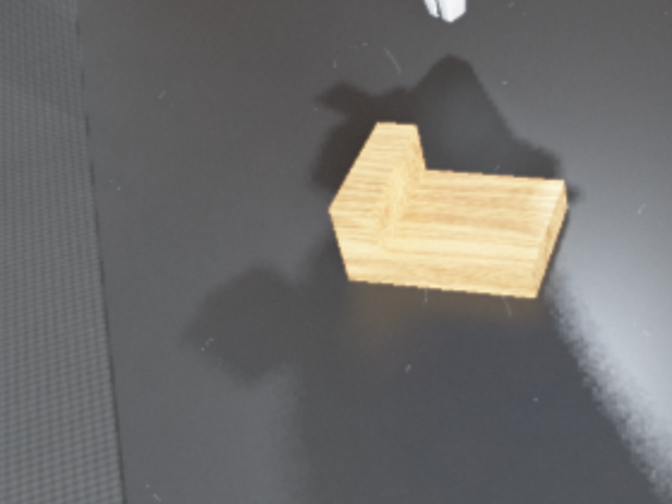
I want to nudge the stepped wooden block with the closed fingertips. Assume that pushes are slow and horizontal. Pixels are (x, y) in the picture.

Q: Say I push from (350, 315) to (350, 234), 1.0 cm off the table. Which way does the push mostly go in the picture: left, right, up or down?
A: up

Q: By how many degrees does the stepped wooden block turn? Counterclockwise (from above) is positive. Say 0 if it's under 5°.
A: -29
